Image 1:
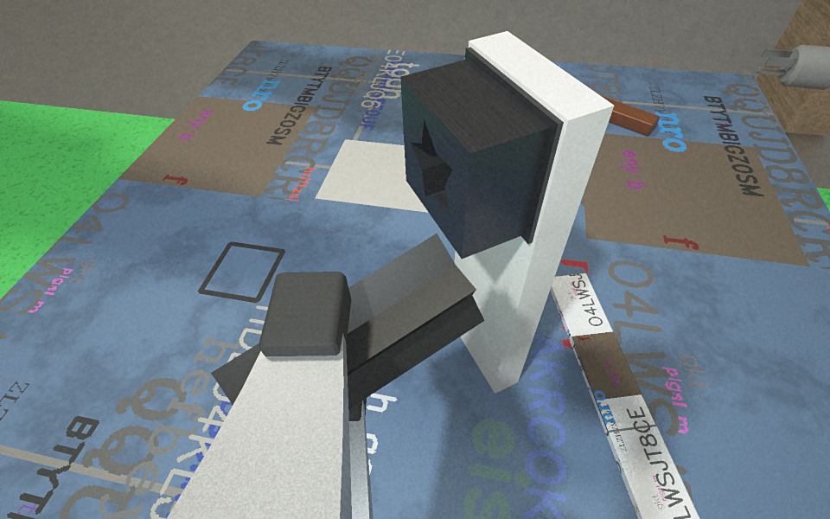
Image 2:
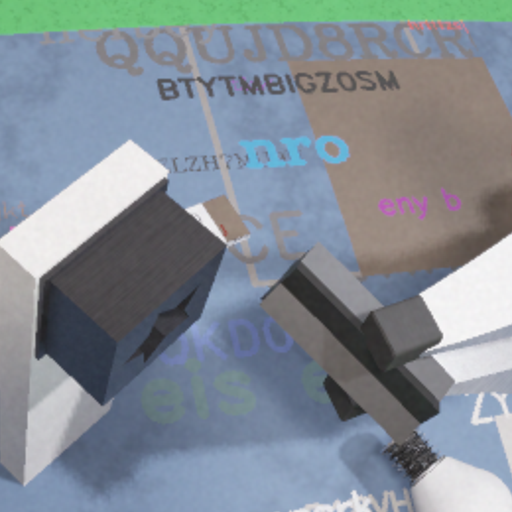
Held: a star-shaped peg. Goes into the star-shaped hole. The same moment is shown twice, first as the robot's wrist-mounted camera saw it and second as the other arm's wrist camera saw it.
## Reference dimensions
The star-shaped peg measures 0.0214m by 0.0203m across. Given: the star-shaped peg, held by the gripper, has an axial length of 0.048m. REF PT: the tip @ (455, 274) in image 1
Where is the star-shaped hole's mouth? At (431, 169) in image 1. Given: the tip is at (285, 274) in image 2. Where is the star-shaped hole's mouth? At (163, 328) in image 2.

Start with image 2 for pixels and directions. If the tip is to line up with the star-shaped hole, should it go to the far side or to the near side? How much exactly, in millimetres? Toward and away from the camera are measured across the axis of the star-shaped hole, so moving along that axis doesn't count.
16.0 mm to the near side

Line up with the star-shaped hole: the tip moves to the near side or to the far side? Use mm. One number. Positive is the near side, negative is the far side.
16.0

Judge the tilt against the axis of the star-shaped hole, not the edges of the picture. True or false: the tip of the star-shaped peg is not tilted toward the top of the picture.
False

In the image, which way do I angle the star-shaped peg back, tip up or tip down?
Tip down

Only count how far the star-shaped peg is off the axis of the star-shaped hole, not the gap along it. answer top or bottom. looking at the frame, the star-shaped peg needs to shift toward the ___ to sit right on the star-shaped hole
bottom

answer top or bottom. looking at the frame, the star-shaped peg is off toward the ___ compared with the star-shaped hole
top

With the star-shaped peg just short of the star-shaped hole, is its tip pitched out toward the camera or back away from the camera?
Out toward the camera

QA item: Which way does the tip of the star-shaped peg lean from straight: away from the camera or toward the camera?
The tip leans 14° toward the camera.
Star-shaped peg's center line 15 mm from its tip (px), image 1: (393, 313)
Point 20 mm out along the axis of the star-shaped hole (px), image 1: (358, 193)
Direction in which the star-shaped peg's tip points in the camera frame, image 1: [0.84, -0.52, 0.11]
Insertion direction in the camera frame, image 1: [0.90, -0.34, 0.26]
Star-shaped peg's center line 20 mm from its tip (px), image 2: (344, 332)
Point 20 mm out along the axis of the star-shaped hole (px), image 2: (228, 387)
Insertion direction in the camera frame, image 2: [-0.69, -0.63, 0.36]
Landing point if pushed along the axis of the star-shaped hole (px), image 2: (252, 246)
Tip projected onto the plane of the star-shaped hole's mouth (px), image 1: (500, 256)

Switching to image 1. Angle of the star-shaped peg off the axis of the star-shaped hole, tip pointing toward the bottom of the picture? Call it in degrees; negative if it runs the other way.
-12

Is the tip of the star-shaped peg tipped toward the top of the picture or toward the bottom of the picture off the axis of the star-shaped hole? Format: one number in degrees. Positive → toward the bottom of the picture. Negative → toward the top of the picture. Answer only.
-12
